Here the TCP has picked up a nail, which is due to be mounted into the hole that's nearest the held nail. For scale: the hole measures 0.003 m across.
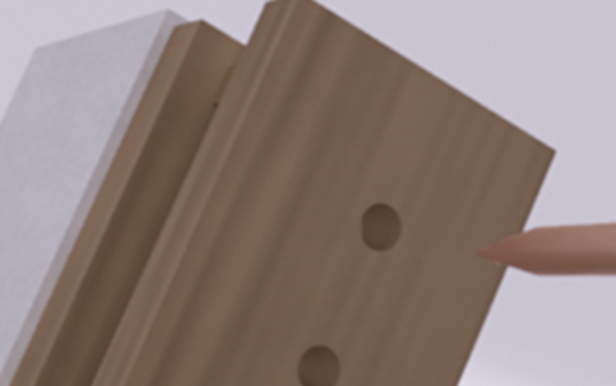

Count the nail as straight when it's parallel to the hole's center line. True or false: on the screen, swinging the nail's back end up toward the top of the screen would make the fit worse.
True
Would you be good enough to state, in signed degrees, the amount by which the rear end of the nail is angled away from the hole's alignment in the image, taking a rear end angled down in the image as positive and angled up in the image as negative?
-3°
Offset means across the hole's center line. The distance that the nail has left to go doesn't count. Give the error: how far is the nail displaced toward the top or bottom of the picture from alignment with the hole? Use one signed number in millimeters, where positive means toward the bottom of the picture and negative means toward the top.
+1.4 mm
